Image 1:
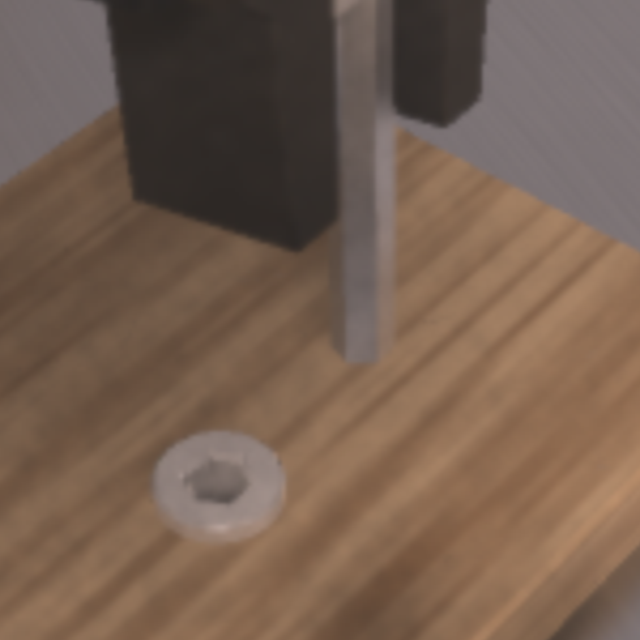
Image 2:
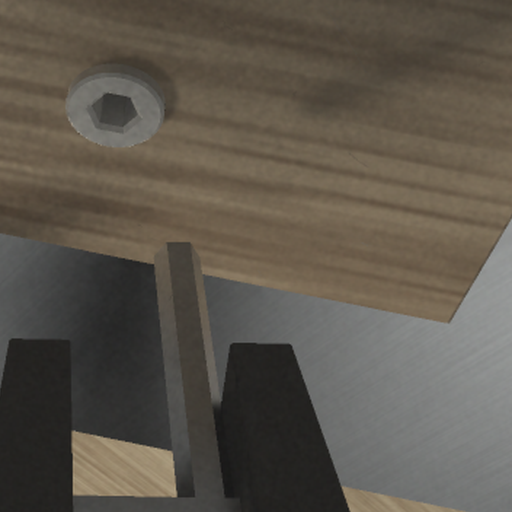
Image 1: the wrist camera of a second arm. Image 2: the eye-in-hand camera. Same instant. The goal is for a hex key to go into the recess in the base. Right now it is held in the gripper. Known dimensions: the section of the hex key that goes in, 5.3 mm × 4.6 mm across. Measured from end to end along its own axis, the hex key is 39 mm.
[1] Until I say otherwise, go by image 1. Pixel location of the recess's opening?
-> (218, 477)
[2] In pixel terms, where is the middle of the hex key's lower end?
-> (362, 350)
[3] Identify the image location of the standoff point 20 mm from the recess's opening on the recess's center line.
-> (209, 311)
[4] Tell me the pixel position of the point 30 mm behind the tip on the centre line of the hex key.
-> (358, 31)
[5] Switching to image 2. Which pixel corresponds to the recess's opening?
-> (114, 113)
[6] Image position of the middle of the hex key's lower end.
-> (176, 255)
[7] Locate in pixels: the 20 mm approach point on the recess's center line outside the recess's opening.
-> (96, 237)
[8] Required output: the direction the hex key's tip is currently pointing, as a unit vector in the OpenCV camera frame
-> [0.02, -0.58, 0.81]
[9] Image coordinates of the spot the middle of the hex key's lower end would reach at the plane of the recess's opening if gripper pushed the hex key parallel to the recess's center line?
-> (182, 176)
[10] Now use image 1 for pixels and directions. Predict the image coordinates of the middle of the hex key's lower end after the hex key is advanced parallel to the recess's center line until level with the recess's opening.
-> (361, 455)
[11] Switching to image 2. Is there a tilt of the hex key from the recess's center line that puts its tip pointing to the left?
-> Yes
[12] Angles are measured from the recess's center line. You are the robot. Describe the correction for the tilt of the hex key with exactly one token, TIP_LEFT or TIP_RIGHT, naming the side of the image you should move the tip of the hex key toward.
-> TIP_RIGHT
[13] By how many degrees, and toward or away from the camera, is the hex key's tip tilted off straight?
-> 6 degrees, away from the camera.
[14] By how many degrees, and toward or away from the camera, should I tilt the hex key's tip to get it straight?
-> 6 degrees, toward the camera.
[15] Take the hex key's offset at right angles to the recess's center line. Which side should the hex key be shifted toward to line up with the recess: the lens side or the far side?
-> the lens side
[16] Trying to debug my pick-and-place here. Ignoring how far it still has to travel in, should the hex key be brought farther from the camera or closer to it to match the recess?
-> Closer
